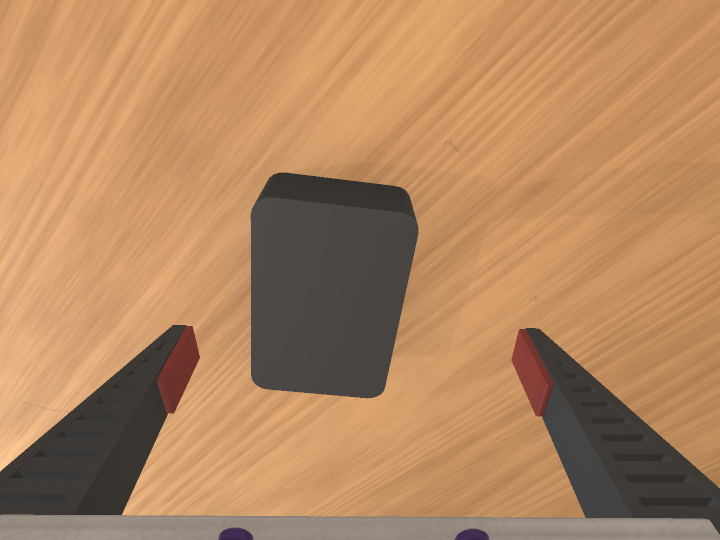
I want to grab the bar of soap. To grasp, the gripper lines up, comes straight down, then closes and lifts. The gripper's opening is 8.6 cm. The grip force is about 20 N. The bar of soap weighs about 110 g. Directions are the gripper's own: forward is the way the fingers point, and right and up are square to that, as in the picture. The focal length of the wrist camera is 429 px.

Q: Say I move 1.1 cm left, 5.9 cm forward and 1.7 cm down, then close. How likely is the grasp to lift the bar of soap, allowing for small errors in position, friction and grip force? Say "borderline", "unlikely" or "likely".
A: likely

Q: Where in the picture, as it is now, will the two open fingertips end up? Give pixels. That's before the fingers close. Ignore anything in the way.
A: [225, 278] and [435, 280]

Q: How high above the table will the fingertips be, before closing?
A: 1.2 cm
